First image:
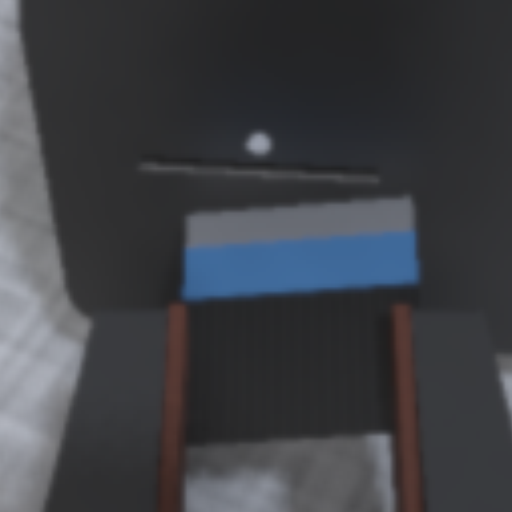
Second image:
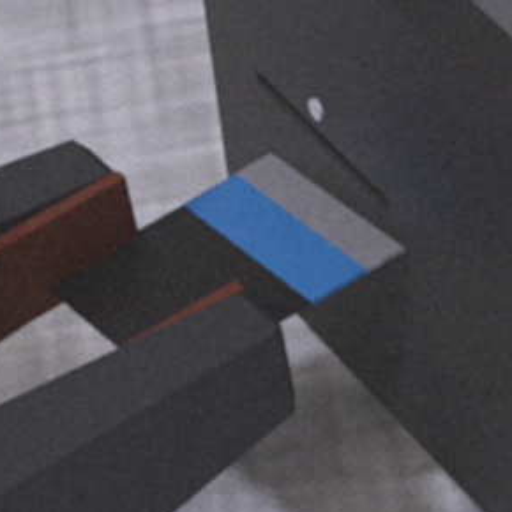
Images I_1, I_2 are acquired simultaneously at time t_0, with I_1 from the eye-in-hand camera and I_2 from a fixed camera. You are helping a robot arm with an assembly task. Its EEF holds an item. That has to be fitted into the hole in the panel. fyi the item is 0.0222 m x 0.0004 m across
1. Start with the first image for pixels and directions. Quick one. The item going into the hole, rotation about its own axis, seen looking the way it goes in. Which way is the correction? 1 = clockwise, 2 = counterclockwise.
1
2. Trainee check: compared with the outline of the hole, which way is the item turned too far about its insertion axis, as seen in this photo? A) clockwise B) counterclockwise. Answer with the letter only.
B
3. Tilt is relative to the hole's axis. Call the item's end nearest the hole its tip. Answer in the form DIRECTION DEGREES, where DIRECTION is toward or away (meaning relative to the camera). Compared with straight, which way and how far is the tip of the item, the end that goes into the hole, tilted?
toward 3.0
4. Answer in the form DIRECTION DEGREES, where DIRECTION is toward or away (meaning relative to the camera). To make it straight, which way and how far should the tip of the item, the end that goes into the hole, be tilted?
away 3.0
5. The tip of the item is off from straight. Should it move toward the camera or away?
away
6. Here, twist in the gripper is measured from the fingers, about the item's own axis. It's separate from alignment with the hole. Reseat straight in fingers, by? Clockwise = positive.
+7.6°
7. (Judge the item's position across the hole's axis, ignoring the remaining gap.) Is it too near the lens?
No
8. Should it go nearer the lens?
Yes
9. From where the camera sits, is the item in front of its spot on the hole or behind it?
behind
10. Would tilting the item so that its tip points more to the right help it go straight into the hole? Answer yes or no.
yes
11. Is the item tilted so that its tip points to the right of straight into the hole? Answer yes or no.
no
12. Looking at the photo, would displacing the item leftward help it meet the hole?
Yes
